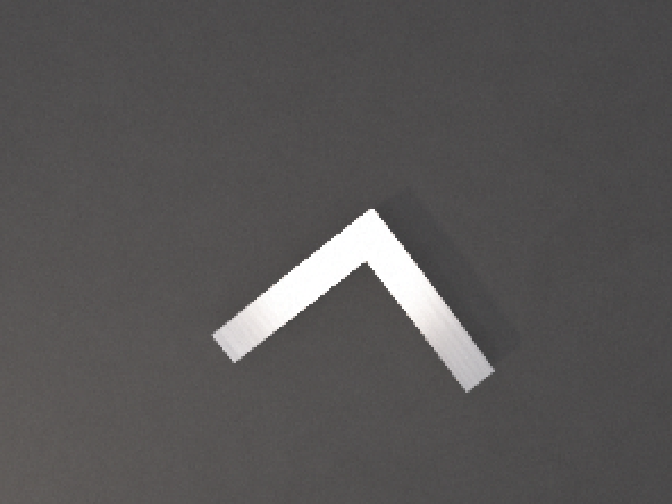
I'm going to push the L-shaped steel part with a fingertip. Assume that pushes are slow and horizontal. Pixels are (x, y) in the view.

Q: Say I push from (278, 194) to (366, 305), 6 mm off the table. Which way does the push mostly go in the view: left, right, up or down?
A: down

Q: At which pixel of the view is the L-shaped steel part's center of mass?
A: (361, 299)

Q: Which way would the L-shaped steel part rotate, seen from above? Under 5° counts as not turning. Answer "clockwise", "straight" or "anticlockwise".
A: straight
